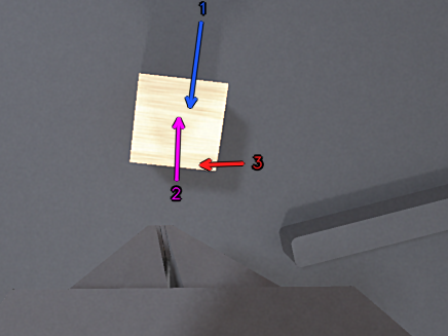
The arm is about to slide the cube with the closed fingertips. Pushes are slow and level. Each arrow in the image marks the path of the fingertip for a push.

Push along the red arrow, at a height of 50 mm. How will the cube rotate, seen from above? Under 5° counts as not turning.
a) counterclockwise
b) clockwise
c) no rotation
b
